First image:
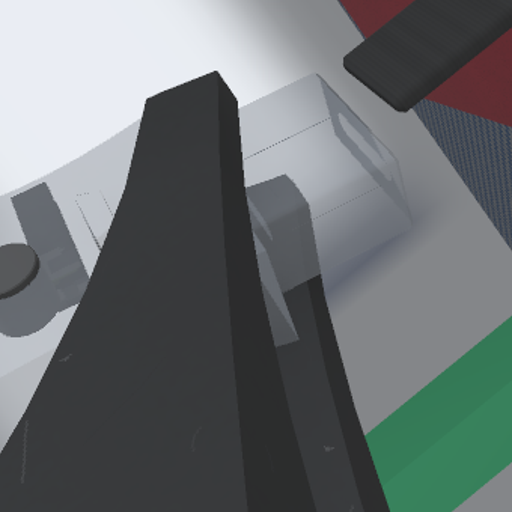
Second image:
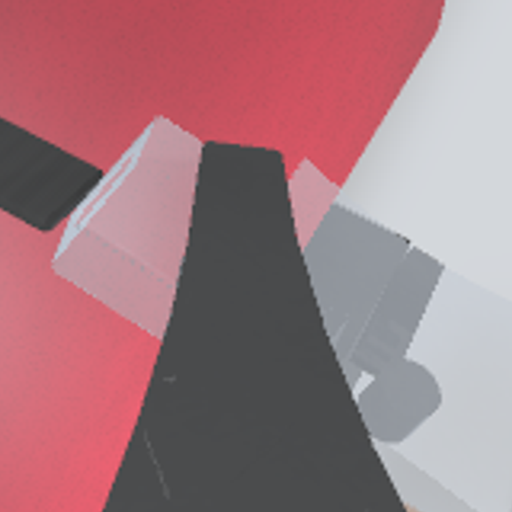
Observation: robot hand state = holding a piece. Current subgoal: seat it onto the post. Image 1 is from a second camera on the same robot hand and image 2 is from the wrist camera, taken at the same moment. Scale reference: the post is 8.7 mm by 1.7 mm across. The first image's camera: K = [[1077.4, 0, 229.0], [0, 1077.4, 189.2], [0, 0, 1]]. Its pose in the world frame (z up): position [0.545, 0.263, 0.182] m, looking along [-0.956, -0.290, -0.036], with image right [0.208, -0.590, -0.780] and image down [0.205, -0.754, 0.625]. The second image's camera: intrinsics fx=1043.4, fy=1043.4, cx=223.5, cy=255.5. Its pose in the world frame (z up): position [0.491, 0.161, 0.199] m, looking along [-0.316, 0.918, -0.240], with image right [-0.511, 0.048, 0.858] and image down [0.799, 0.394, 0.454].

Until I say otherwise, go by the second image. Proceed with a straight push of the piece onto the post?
No. Tilt the piece's rear end 5 degrees toward the top of the picture and 12 degrees toward the viewer, pivoting on its leading end. Shift the piece 2.0 mm toward the bottom of the picture and 3.3 mm away from the viewer. Then slide it straight on.
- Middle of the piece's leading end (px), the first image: x=363, y=145
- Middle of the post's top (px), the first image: x=369, y=87
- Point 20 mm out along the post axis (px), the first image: x=166, y=250
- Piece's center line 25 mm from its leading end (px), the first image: x=75, y=288
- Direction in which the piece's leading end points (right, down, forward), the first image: [0.89, -0.44, 0.11]
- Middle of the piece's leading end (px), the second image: x=105, y=189
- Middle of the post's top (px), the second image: x=77, y=202
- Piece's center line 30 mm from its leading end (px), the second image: x=424, y=394
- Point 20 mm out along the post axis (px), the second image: x=287, y=315
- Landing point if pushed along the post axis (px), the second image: x=75, y=173
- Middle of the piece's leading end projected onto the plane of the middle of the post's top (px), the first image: x=392, y=123

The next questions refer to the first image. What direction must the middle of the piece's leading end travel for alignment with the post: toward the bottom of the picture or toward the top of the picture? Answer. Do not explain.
Up

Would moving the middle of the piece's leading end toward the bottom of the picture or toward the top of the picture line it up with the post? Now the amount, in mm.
Up, 3.3 mm
